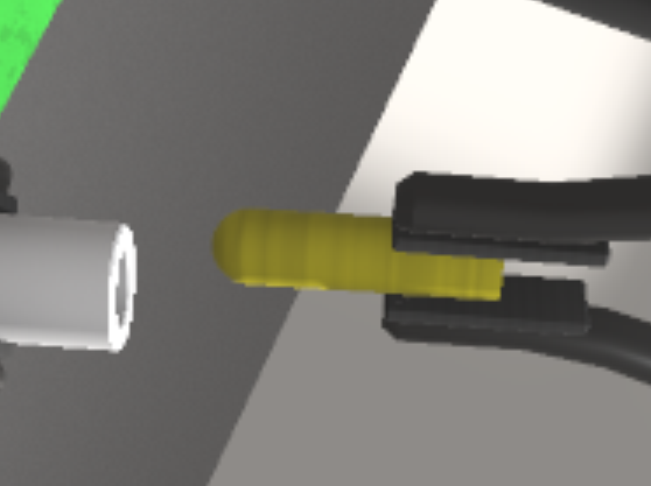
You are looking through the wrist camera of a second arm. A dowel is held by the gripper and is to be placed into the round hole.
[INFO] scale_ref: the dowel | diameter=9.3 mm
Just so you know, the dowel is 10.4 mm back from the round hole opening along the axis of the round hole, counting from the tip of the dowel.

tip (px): [212, 244]
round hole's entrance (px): [124, 287]
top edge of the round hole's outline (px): [126, 248]
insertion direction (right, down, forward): [-1.00, -0.07, -0.03]
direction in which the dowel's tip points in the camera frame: [-1.00, -0.07, 0.03]
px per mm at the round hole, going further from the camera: 1.5
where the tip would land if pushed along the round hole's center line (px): [127, 237]

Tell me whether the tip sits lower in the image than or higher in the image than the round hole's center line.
higher

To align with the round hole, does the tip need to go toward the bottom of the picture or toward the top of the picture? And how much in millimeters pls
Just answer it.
down, 6.1 mm
